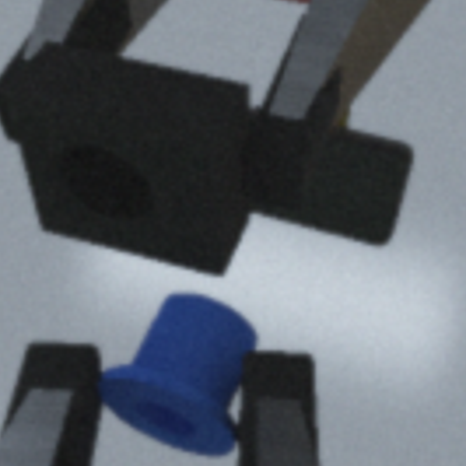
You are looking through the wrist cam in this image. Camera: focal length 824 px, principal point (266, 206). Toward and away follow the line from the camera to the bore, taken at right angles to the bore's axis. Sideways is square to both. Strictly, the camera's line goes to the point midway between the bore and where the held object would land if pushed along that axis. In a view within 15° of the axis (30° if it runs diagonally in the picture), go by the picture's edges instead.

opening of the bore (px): (101, 191)
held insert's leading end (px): (210, 323)
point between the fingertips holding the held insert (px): (172, 375)
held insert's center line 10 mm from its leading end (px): (184, 378)
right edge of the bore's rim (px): (146, 215)
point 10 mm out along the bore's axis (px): (73, 235)
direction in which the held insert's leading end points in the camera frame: [0.35, -0.74, 0.57]
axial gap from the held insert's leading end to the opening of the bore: 12 mm
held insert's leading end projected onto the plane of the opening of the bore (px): (236, 264)
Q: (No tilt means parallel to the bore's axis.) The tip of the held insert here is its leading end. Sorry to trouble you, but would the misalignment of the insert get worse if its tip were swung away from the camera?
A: No
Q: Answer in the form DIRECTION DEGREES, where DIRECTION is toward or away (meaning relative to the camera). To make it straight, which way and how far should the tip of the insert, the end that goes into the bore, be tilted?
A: away 7
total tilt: 7 degrees
